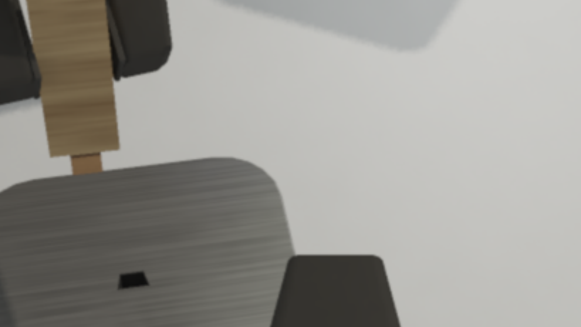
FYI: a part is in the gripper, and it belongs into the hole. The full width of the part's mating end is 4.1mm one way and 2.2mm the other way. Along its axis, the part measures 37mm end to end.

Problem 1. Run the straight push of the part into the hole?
No. Tilt the part's back end 9° to the near side, pivoting on its tip. Shift the part 0.42 cm right and 0.12 cm to the far side. Then slide it straight in.

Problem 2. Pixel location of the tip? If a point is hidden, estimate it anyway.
(87, 168)

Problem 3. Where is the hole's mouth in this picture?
(132, 280)

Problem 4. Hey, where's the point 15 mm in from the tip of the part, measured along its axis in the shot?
(76, 80)

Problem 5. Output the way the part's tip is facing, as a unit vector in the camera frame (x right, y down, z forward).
[-0.04, 0.73, 0.68]

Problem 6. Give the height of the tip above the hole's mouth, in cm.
2.95

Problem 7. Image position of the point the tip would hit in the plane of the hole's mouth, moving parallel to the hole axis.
(106, 290)

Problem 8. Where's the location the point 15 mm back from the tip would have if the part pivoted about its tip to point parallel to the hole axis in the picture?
(75, 93)
